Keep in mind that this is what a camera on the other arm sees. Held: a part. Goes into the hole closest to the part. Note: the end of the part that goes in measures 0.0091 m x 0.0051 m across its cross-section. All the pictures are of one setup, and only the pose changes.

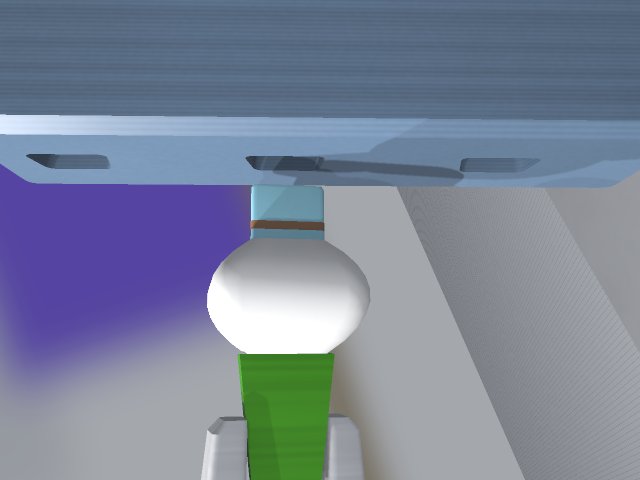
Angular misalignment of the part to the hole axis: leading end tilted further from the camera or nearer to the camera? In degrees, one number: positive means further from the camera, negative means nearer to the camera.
-1.5
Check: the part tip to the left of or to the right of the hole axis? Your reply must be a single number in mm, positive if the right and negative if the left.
0
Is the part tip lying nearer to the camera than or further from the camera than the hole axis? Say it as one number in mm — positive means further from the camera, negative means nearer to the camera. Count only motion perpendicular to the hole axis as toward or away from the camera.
1

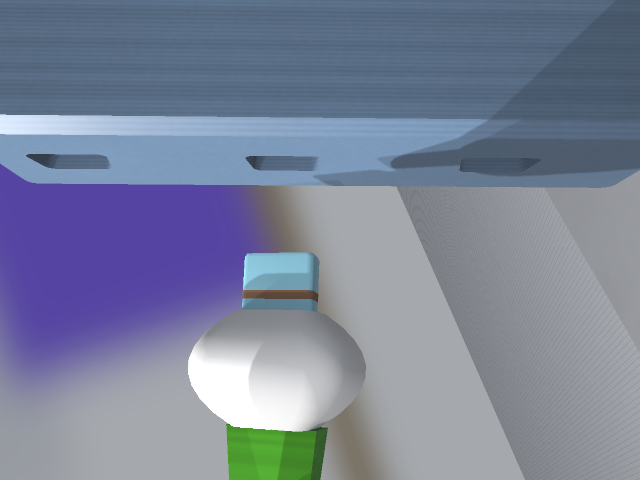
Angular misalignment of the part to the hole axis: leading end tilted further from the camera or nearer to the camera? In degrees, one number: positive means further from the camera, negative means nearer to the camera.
-1.1
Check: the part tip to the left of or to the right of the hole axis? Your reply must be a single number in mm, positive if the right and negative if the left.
0
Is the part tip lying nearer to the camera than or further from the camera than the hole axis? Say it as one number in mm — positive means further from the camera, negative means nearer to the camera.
2
